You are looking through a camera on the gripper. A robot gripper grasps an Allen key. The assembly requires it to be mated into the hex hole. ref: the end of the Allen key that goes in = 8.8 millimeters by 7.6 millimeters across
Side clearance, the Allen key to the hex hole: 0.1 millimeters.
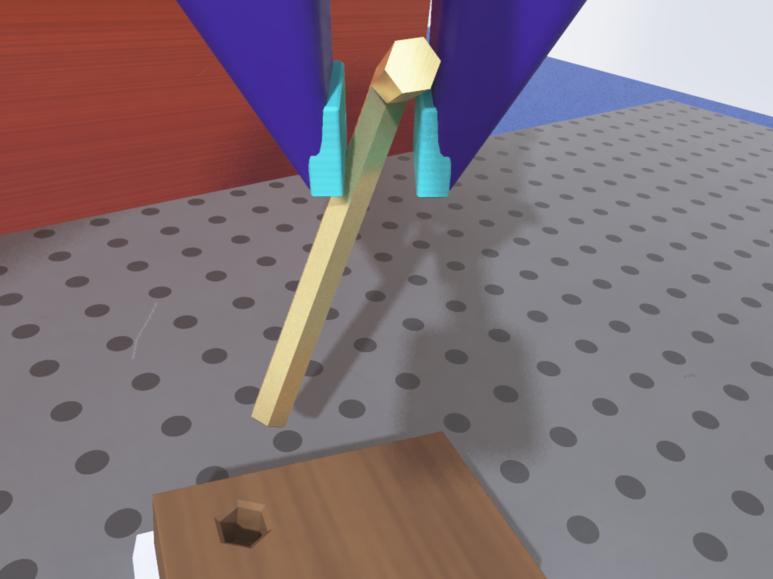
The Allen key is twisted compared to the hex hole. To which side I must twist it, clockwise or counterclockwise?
Counterclockwise
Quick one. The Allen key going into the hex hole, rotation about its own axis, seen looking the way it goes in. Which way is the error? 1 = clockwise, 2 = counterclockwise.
1
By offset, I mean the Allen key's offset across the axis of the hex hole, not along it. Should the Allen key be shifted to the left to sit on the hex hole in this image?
Yes
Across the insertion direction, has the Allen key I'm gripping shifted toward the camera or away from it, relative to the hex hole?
It has shifted away from the camera.
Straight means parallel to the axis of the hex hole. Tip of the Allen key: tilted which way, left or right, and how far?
14° to the left
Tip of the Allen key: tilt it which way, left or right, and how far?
14° to the right
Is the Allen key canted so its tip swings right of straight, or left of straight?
Left
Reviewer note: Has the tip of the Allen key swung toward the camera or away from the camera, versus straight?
The tip has swung 17° toward the camera.
